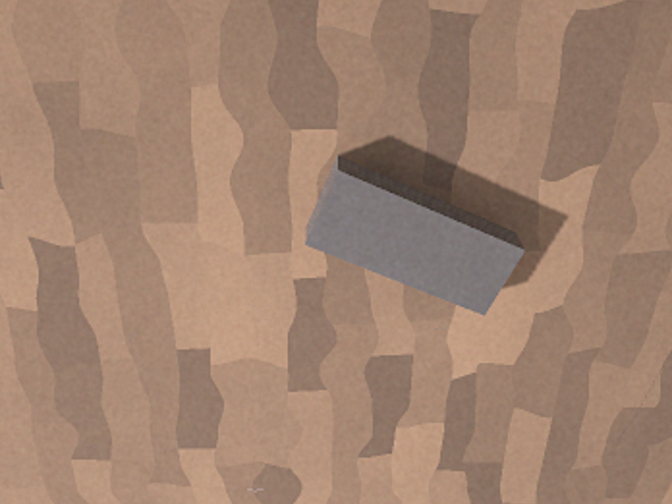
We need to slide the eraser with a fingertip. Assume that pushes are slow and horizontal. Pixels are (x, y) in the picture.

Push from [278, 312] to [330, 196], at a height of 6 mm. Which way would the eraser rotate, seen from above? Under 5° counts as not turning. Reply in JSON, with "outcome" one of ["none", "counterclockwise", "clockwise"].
{"outcome": "clockwise"}

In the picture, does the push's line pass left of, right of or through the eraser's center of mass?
Left of it

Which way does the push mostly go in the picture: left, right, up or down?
up
